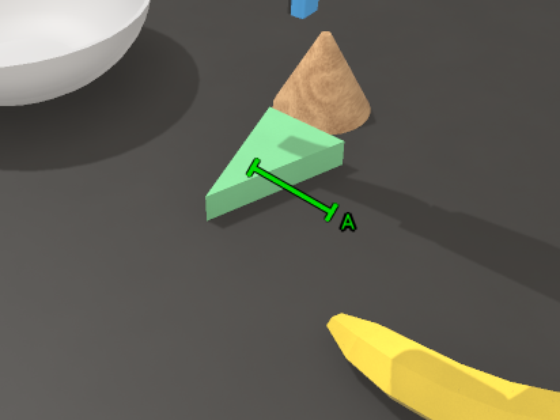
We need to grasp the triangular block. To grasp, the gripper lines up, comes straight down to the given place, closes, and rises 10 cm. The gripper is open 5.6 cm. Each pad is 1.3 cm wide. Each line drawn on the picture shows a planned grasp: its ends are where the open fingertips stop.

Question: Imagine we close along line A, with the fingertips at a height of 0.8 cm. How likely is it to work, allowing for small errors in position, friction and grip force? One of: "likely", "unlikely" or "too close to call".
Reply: unlikely
